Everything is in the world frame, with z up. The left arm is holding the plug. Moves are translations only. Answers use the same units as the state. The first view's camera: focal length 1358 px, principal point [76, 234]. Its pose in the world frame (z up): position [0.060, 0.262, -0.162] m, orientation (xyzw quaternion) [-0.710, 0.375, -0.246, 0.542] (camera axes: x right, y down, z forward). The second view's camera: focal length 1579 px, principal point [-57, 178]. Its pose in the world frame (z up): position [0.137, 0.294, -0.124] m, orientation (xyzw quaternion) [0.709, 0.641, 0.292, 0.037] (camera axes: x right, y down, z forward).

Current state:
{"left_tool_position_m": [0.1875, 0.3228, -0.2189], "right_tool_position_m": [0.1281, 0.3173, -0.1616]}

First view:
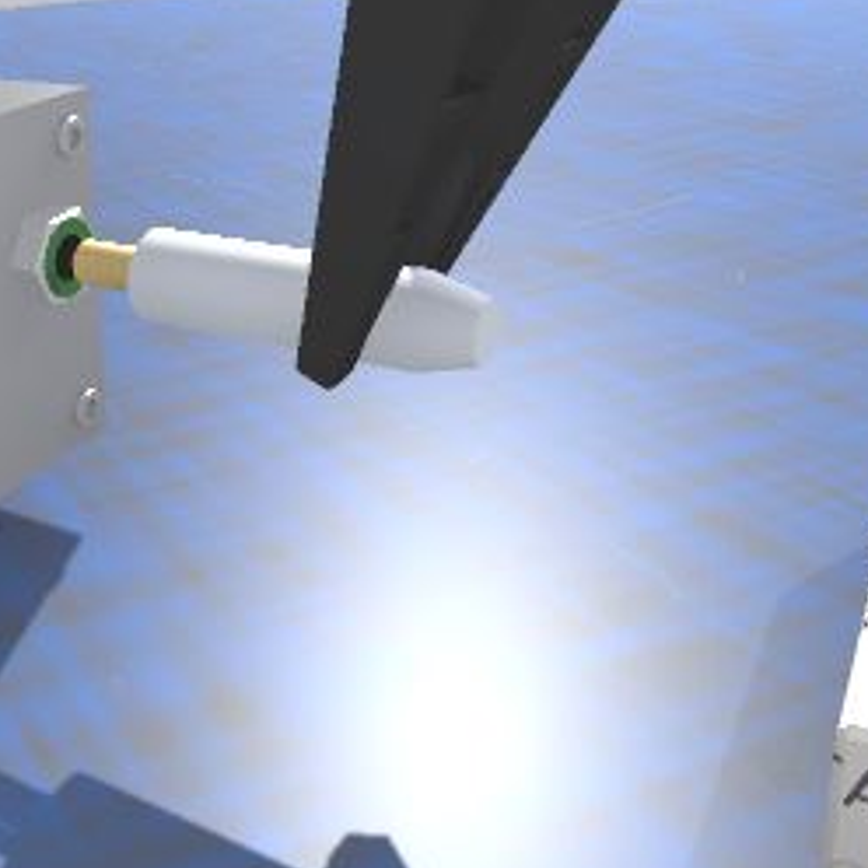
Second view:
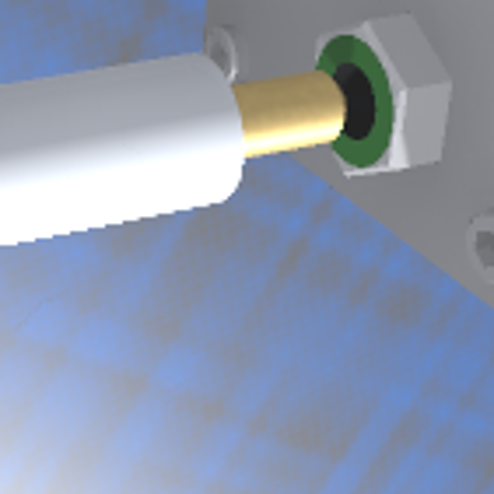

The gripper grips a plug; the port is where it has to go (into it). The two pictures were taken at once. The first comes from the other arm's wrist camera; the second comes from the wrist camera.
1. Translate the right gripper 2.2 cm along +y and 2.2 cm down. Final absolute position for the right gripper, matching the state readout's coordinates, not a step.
[0.1281, 0.3393, -0.1836]
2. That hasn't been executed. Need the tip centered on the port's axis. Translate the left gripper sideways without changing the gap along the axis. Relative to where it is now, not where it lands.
[0.0000, 0.0000, 0.0001]
